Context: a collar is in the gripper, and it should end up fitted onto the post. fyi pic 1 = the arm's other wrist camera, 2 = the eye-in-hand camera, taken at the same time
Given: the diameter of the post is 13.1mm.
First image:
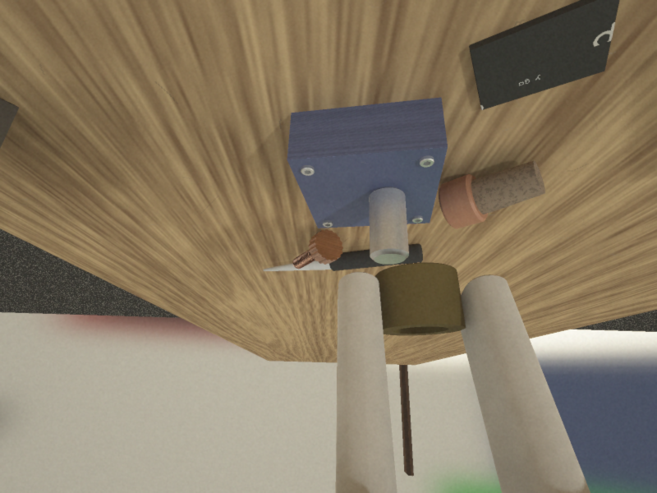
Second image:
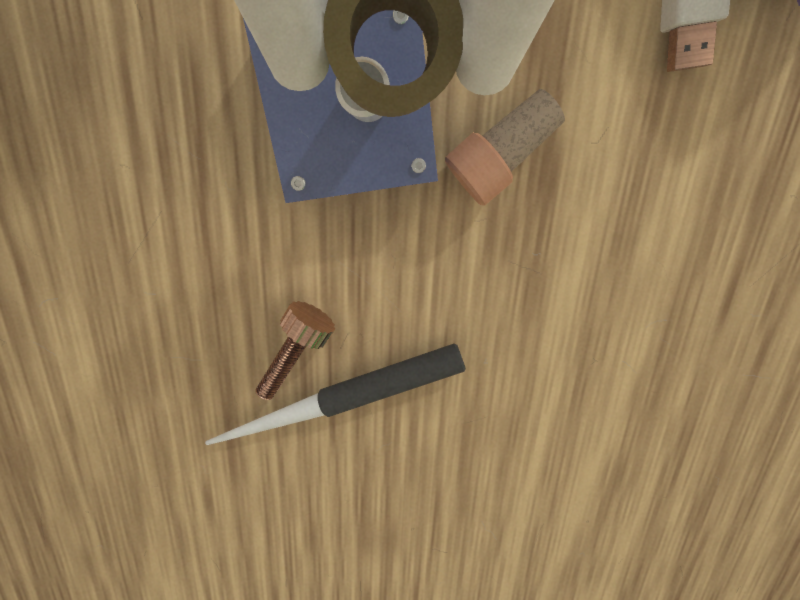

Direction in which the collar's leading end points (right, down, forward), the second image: [-0.06, -0.36, 0.93]
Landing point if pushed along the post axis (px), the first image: [413, 253]
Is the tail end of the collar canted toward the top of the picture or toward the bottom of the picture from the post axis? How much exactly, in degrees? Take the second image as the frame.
Down, 1°
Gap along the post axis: 7.2 mm
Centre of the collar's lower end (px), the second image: [390, 53]
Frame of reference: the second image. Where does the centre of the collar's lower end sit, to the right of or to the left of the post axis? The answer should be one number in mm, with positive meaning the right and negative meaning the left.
6.9
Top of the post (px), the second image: [362, 86]
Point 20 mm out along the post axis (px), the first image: [392, 318]
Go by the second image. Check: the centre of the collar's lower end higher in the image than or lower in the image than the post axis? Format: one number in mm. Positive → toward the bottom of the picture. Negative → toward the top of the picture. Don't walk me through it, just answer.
-5.7
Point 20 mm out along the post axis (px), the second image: [355, 73]
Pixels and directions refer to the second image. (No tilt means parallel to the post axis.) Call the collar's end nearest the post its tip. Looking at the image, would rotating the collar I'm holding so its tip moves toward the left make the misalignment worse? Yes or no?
Yes
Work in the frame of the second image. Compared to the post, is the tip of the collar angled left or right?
Left.
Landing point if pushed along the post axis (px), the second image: [390, 60]
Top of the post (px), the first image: [389, 259]
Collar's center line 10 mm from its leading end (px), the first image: [418, 306]
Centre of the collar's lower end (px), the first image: [414, 274]
